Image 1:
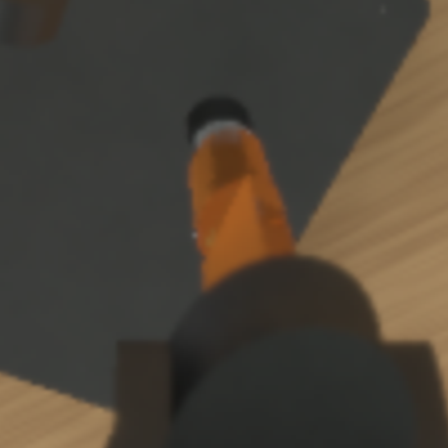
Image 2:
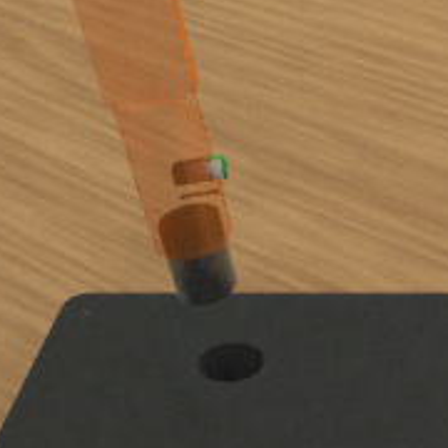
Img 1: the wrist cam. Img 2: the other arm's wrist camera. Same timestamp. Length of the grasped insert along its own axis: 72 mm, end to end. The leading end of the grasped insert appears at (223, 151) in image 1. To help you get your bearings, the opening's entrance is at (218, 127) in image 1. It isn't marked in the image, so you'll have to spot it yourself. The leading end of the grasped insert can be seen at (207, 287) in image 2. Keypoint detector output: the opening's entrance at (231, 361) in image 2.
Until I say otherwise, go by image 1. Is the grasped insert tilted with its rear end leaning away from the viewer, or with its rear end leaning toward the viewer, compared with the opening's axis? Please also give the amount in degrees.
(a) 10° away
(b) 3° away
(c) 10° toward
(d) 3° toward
c
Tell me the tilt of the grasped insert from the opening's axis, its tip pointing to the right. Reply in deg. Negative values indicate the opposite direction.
-1
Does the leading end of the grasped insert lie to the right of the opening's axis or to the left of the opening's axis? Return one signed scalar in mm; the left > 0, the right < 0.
0
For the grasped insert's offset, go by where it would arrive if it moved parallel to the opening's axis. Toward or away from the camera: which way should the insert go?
Away from the camera
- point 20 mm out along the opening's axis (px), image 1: (227, 204)
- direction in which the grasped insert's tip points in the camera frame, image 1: [0.00, -0.43, 0.91]
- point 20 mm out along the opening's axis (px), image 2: (221, 218)
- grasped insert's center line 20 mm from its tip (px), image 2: (166, 142)
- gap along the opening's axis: 11 mm
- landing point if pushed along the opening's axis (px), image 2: (213, 366)
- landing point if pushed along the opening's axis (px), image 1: (218, 110)
